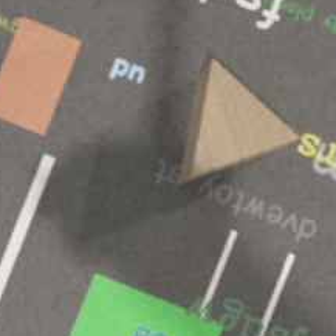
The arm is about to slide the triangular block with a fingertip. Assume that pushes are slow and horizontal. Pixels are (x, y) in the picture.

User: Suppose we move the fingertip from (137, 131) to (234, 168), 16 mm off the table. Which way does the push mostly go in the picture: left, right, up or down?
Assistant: right

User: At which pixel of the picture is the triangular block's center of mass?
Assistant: (226, 131)

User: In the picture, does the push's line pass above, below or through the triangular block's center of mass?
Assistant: Below it

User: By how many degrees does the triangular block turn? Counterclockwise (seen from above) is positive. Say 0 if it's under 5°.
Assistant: 66
